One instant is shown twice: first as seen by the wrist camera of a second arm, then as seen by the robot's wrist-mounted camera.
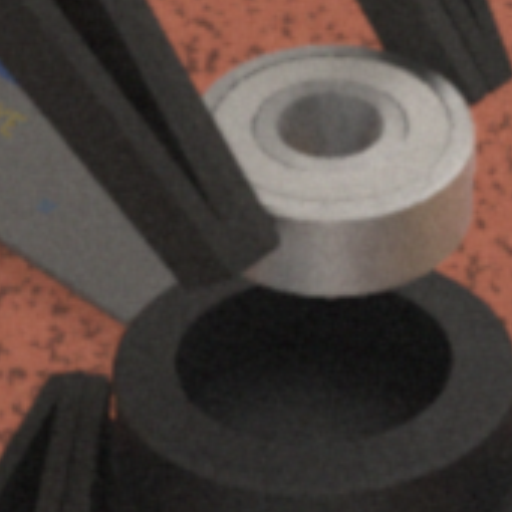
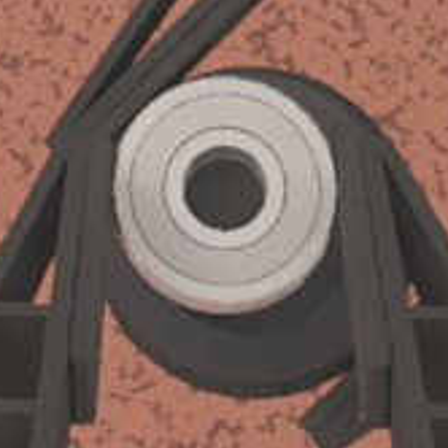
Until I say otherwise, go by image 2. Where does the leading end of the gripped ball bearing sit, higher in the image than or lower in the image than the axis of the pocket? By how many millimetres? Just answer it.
1.2 mm higher

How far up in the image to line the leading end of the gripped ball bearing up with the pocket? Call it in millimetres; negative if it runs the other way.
-1.2

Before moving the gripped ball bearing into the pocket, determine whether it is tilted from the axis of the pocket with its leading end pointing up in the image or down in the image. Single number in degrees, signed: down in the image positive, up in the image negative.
5

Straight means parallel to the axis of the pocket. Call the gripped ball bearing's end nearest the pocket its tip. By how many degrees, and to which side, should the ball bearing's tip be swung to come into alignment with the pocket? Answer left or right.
4 degrees, right

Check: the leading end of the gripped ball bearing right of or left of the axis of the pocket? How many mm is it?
1.2 mm left

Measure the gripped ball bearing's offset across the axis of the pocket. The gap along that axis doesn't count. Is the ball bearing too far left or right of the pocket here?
left
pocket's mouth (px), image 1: (313, 356)
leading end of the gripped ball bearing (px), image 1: (331, 201)
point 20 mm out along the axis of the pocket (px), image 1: (302, 113)
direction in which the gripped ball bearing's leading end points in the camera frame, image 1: [0.06, 0.85, 0.53]
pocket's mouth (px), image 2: (246, 224)
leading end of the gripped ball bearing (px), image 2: (224, 200)
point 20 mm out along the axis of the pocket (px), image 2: (232, 209)
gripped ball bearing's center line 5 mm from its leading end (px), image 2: (224, 191)
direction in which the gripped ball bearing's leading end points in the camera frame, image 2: [0.06, 0.35, 0.93]
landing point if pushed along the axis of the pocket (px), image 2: (234, 210)
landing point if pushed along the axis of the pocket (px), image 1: (337, 356)

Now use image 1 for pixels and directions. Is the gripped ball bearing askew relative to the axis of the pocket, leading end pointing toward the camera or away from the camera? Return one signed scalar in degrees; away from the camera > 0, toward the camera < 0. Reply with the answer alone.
7

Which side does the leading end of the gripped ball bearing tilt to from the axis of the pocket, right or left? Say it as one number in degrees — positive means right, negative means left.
-1
